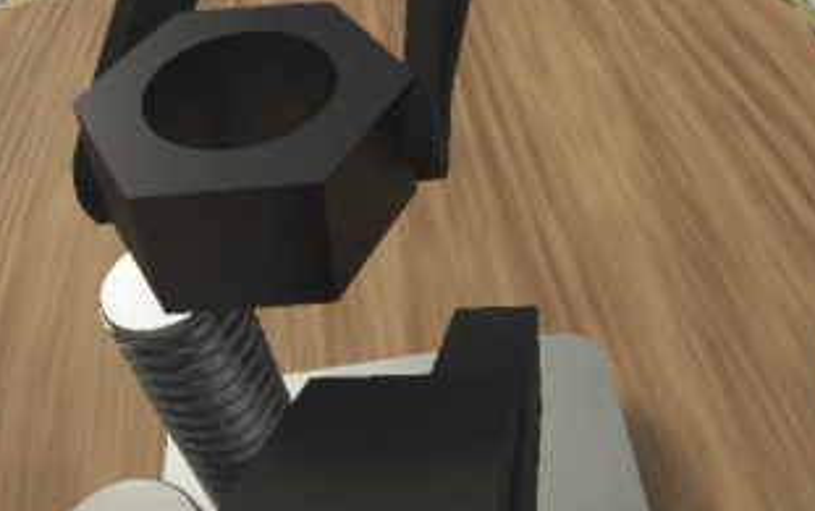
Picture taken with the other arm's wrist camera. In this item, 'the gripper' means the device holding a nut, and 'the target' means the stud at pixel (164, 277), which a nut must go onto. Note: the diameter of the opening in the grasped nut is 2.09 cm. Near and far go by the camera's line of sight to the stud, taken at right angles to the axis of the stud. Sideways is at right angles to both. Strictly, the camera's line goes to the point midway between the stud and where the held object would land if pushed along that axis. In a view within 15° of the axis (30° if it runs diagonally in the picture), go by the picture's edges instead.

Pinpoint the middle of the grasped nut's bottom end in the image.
(258, 204)

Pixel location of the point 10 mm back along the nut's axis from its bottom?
(247, 137)

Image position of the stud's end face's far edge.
(152, 238)

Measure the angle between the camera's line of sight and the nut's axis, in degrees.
47.7

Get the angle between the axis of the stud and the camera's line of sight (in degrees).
52.2

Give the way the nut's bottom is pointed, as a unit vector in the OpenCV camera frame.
[-0.13, 0.61, 0.78]

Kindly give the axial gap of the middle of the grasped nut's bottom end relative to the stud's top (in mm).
11.3

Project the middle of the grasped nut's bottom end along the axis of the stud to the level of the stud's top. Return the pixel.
(282, 274)

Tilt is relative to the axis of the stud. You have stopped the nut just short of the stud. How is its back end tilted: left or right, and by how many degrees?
Right, 5.0°

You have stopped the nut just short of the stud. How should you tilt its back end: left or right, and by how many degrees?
Left, 5.0°

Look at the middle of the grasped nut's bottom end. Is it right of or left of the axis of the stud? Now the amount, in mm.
14.2 mm right

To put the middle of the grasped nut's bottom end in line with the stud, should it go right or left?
left

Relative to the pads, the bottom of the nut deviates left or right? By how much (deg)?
10.7° left

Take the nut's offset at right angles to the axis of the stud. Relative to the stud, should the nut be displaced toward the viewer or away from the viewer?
Away from the viewer

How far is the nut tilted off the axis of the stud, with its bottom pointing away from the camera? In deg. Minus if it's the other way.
7.2

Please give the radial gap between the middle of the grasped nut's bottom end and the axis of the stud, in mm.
16.7
